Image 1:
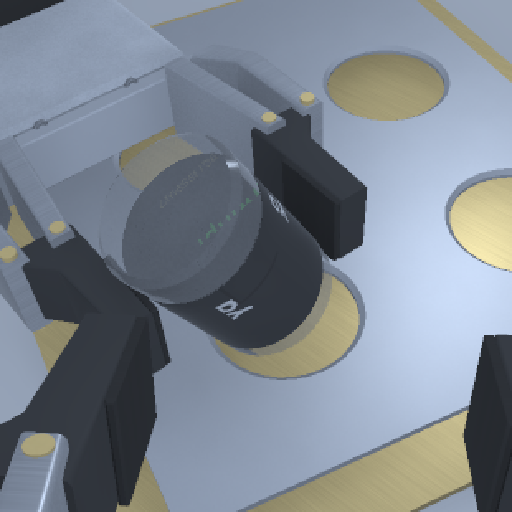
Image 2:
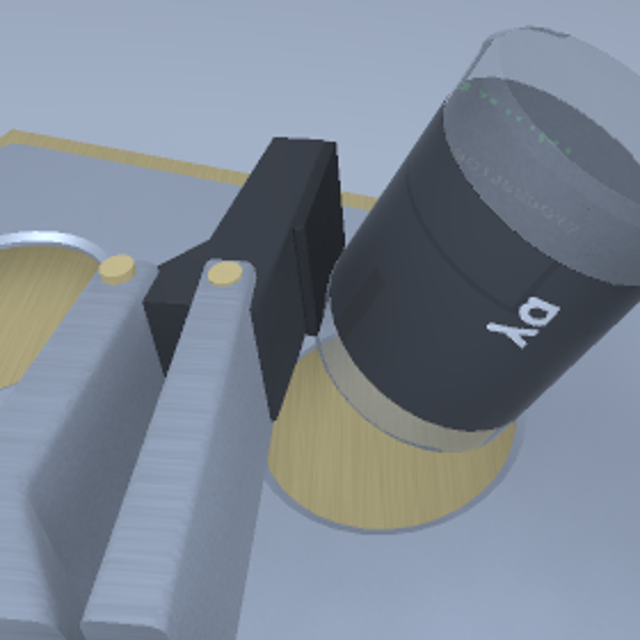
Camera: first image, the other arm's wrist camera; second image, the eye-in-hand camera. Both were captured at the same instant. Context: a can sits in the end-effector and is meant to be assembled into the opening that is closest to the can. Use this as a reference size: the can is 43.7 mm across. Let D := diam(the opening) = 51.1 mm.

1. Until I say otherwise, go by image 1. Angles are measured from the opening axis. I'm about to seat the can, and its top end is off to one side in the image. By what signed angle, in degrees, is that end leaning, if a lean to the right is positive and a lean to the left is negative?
-24°
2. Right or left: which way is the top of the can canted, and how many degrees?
Left, 24 degrees
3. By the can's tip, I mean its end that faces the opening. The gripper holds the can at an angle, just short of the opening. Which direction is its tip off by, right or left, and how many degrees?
Right, 24 degrees
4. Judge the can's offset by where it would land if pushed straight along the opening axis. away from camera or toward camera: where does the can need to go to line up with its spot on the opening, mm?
away from camera, 4.0 mm
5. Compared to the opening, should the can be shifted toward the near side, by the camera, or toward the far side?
Toward the far side, 4.0 mm.
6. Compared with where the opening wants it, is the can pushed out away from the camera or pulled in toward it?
Pulled in
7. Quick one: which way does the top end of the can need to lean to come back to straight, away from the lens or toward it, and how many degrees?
Away from the lens, 17°
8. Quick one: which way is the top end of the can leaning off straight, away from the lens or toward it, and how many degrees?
Toward the lens, 17°
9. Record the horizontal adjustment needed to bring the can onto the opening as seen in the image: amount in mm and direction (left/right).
3.9 mm right
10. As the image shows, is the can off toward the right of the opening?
No
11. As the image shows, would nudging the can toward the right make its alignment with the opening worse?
No
